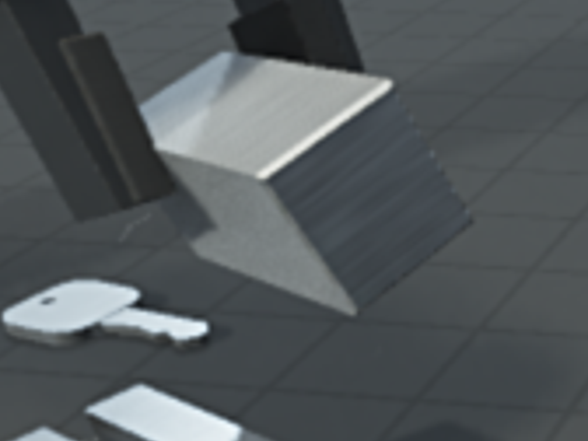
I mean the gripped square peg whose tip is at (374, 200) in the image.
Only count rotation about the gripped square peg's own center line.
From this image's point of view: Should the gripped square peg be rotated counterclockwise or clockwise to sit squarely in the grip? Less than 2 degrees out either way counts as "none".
clockwise
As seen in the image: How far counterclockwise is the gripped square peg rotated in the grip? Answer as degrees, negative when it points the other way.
18
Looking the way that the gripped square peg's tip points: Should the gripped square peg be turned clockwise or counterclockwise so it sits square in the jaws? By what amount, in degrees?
counterclockwise, 18 degrees
